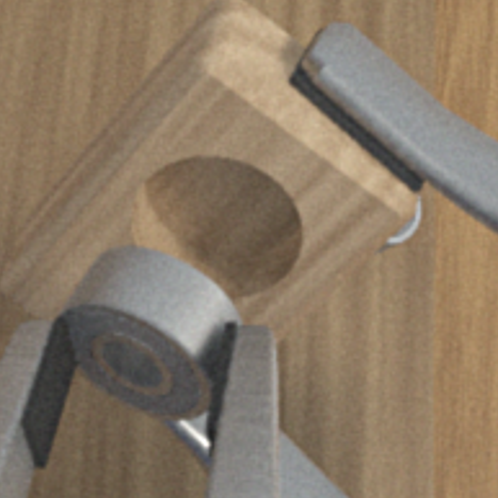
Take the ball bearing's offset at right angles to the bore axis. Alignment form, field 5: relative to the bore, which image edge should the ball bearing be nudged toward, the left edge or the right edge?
Right edge
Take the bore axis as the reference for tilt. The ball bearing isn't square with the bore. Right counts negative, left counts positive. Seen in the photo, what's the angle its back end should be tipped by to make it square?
-14°
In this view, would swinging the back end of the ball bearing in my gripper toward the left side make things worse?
Yes
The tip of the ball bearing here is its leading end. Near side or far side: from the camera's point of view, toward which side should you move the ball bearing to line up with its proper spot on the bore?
Near side
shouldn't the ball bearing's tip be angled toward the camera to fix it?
no
